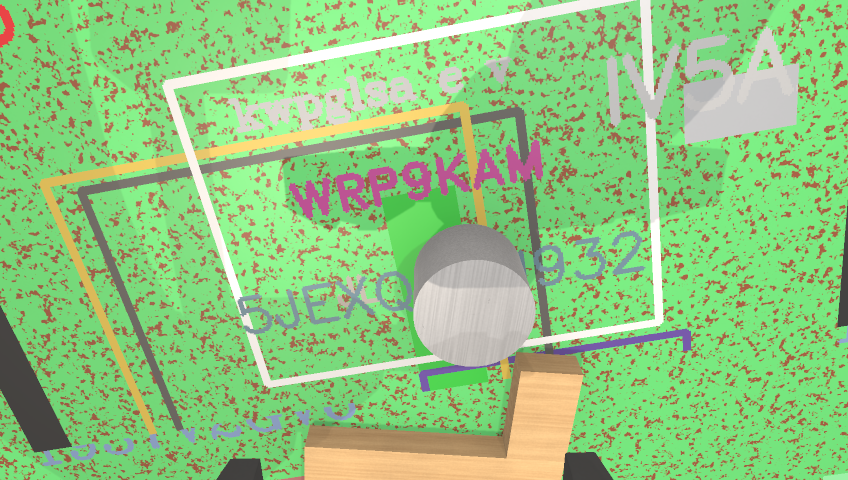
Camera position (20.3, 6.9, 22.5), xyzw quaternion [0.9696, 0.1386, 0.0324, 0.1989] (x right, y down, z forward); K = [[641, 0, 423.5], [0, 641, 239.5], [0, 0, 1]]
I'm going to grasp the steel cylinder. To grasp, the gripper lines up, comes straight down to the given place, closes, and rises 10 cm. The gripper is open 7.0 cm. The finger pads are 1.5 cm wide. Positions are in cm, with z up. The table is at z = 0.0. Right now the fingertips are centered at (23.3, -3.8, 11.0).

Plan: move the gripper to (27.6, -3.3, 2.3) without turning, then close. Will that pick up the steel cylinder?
No.

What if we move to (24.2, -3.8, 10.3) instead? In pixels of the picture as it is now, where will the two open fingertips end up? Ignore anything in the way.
(306, 469) and (591, 464)

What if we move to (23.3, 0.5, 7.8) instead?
(323, 265) and (598, 260)

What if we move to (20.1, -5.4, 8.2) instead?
(161, 428) and (413, 423)
